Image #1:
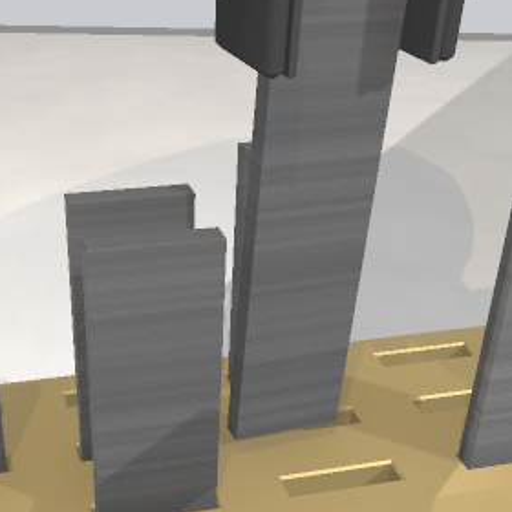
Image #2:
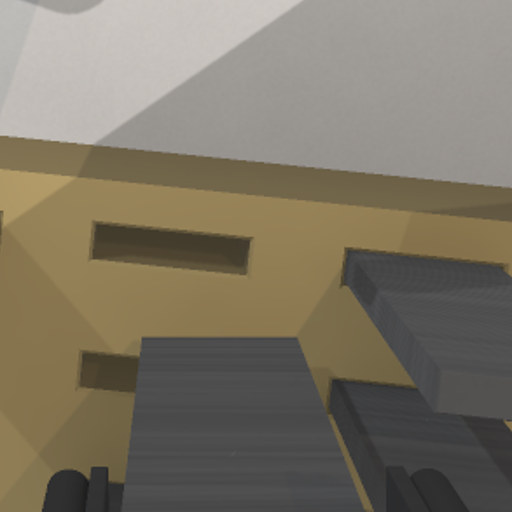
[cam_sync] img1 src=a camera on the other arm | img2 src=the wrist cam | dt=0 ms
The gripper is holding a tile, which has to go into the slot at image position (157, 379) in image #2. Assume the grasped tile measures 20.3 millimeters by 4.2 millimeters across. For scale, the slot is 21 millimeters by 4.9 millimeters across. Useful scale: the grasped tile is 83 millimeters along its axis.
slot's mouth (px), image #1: (306, 420)
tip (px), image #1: (281, 425)
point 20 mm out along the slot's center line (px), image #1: (316, 331)
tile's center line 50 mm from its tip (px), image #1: (314, 166)
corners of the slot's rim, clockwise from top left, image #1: (251, 420), (352, 407), (362, 421), (259, 435)
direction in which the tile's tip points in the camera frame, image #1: [-0.04, 0.83, 0.55]
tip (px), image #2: (219, 351)
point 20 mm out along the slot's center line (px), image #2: (158, 433)
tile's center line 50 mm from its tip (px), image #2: (238, 501)
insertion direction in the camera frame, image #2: [0.04, -0.08, 1.00]
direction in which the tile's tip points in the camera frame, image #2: [0.06, -0.05, 1.00]
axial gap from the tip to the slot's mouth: 4.4 mm
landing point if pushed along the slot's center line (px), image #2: (217, 342)
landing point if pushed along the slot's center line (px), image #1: (280, 444)

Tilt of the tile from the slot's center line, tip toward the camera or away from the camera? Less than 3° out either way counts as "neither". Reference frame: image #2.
neither

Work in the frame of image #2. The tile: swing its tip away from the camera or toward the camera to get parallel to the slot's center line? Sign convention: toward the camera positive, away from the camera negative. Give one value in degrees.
+2

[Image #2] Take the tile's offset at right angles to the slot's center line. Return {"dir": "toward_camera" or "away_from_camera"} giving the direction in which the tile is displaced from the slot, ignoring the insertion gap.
{"dir": "toward_camera"}

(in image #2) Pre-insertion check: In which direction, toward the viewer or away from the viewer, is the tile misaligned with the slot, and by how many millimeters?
Toward the viewer, 4.4 mm

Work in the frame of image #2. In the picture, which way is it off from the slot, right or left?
right

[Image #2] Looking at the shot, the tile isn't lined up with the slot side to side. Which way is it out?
Right

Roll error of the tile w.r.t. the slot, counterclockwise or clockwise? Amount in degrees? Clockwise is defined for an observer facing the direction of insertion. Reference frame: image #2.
counterclockwise, 7°

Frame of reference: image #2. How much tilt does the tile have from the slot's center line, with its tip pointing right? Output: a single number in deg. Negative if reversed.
+1

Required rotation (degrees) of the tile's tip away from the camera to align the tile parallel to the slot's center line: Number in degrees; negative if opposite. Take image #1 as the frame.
-1

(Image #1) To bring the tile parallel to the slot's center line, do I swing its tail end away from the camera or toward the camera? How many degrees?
away, 1°
